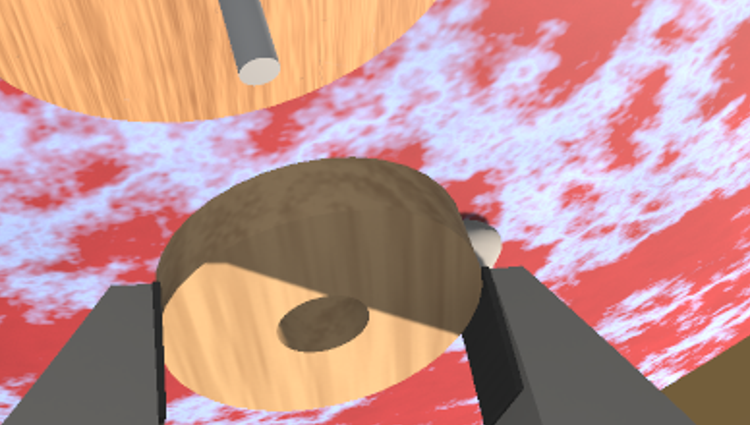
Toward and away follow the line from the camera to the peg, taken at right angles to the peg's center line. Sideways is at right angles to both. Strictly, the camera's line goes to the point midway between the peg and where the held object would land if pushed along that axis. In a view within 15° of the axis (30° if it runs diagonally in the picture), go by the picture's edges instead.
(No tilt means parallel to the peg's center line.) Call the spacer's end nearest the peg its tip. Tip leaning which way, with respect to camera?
Away from the camera.
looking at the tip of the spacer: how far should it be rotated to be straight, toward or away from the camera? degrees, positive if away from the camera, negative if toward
-14°
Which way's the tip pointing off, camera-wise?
Away from the camera.
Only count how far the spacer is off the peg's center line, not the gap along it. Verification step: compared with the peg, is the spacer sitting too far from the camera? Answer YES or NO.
YES
